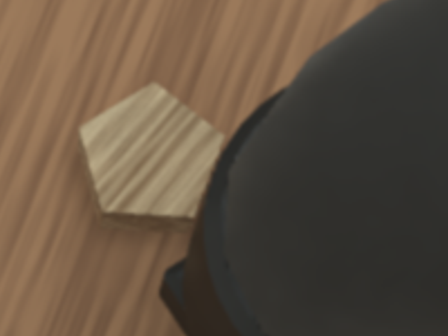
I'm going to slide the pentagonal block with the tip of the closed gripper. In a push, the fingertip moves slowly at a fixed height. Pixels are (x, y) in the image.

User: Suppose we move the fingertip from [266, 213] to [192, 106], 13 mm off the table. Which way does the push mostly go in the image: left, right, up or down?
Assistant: up

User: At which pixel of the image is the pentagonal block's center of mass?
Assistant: [148, 163]

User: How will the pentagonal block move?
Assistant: It slides, and turns counterclockwise by about 40° (seen from above).
